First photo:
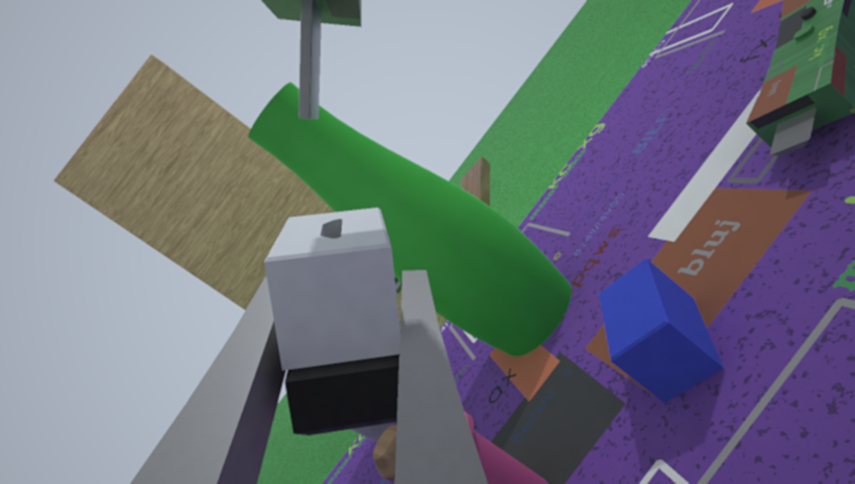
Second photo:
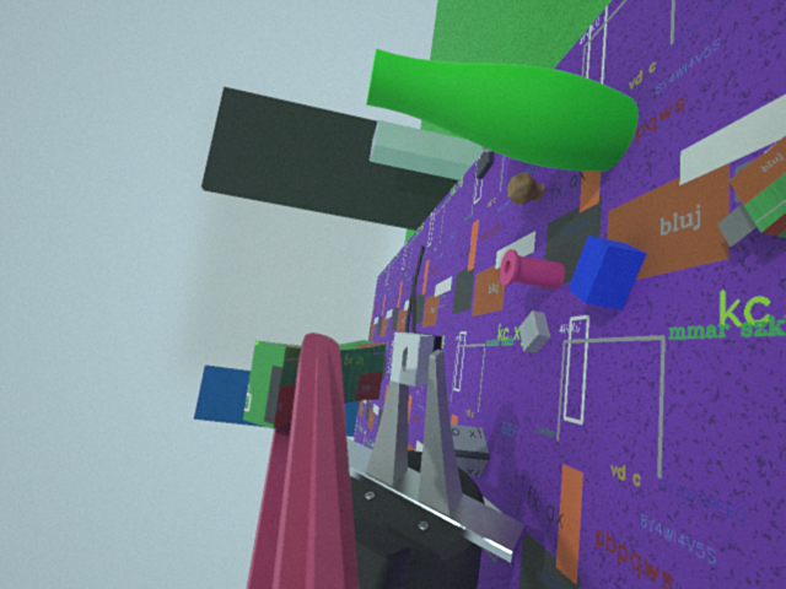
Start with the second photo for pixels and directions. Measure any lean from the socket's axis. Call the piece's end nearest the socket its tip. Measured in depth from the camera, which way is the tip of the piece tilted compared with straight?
Away from the camera
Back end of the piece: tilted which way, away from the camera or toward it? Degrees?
Toward the camera, 9°
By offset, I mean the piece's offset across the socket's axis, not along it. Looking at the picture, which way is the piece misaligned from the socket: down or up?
Down
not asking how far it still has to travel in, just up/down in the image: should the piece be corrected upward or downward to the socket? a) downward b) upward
b
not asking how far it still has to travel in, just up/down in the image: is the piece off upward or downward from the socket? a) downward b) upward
a
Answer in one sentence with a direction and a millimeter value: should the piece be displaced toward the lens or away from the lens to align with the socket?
It should be displaced 1.5 mm toward the lens.
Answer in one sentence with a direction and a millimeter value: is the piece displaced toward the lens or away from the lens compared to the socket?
It is displaced 1.5 mm away from the lens.
